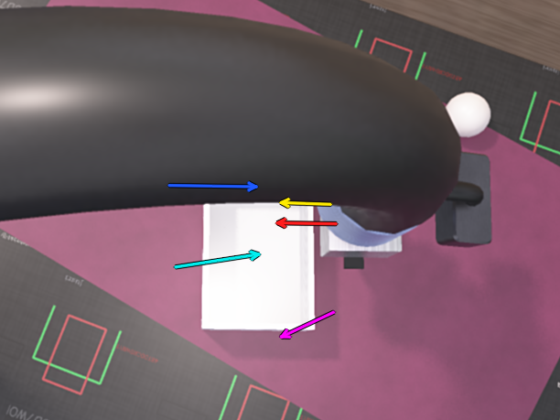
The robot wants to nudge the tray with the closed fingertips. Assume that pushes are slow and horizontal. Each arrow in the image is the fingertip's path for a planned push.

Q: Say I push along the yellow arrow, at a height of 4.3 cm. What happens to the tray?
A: It slides, and turns counterclockwise by about 15° (seen from above).
